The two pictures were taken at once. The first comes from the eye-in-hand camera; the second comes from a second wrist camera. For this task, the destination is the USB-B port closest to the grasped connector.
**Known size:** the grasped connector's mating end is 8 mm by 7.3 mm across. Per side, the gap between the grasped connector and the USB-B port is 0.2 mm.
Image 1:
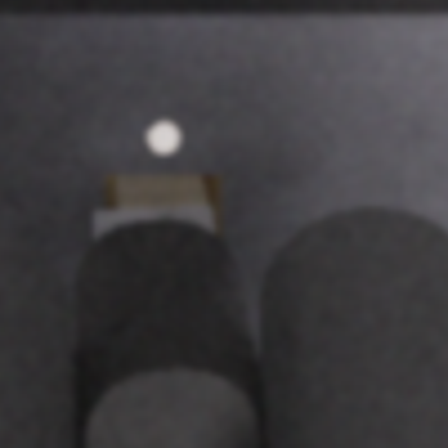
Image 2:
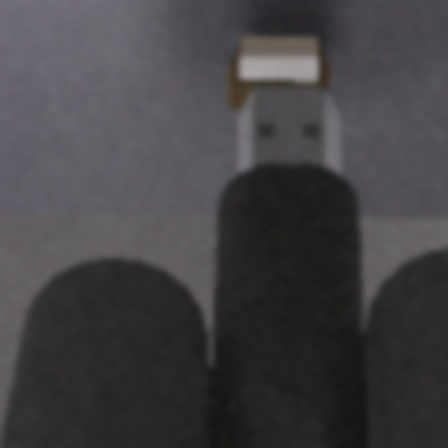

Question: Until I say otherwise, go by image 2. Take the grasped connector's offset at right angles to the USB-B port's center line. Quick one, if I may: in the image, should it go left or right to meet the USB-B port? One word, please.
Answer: left

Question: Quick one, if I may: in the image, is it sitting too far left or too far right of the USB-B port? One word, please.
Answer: right
